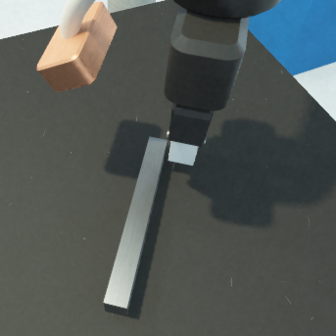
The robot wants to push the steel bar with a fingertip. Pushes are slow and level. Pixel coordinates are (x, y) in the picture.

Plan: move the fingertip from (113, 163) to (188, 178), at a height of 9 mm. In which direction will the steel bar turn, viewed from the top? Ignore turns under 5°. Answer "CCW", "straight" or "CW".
CW
